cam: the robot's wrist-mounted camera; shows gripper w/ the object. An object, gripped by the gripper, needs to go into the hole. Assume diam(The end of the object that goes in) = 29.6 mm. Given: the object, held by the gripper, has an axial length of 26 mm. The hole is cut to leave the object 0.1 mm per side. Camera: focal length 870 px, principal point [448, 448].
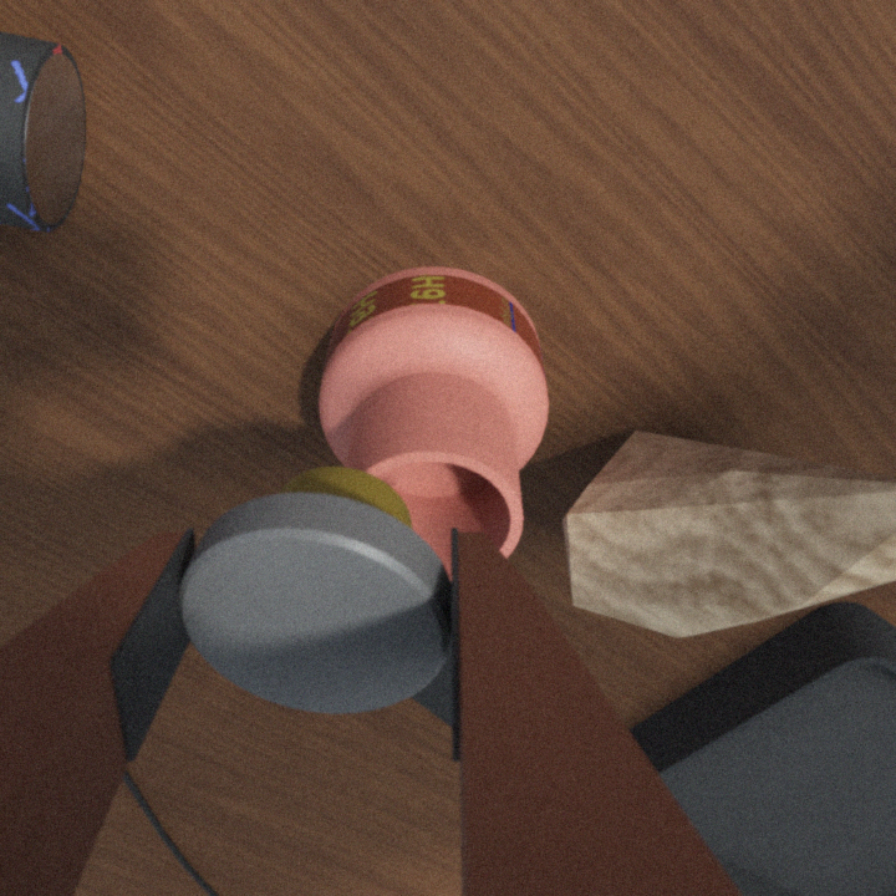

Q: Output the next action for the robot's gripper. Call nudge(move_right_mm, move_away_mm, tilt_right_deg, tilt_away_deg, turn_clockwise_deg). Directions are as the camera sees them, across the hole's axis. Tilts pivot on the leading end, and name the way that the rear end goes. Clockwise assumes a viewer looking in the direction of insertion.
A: nudge(15.8, 7.3, 5, 0, 0)
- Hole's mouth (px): [431, 523]
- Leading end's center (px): [343, 519]
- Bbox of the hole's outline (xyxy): [351, 461, 510, 578]
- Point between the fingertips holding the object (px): [325, 569]
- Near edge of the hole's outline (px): [438, 461]
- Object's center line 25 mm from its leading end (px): [312, 631]
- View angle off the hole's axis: 43 deg
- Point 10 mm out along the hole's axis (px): [430, 561]
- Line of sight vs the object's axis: 44 deg
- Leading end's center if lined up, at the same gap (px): [430, 555]
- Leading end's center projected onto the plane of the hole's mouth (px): [348, 487]
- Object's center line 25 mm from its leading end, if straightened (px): [328, 631]
